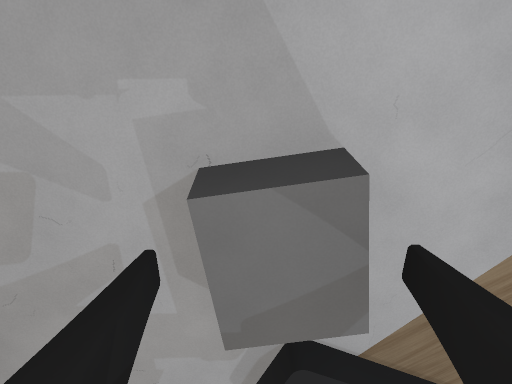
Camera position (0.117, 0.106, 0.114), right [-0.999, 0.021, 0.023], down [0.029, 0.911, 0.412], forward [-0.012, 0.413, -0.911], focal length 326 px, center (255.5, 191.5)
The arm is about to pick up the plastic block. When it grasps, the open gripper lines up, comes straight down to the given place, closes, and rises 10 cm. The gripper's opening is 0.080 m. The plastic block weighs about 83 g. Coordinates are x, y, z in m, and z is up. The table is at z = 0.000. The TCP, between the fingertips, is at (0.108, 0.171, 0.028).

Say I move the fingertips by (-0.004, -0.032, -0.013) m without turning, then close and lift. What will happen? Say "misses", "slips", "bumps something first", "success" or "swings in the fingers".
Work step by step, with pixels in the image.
Open fingertips: (166, 158) and (416, 154)
Their height above the table: 0.015 m
Way in: clear.
The fingers overlap it by 0.012 m from their tips.
They meet a corner or a slope.
That's too steep for friction to hold.
Answer: slips
